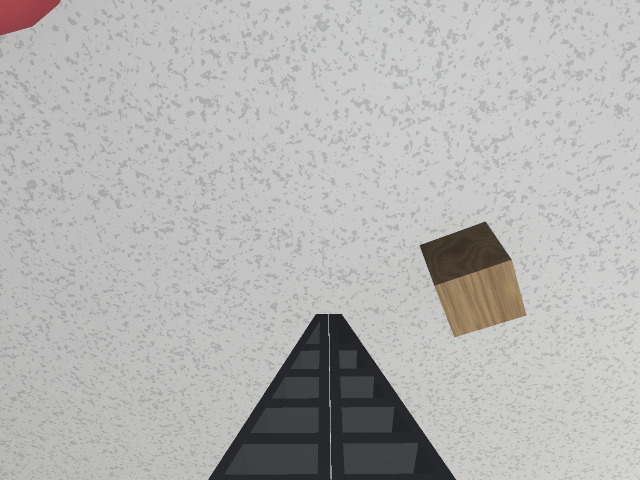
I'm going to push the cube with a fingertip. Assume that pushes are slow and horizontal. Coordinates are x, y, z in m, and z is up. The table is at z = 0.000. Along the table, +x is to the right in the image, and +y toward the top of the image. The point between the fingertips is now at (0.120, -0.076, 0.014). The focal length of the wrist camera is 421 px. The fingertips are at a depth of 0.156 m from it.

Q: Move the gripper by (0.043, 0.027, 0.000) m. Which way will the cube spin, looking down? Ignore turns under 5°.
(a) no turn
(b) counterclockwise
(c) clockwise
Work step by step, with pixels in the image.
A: The push goes from (328, 329) to (456, 269).
In the image, it goes mostly right.
The center of mass is at (470, 278).
The push's line passes above the center of mass.
Pushing right, above the center of mass, turns it clockwise.
Answer: c
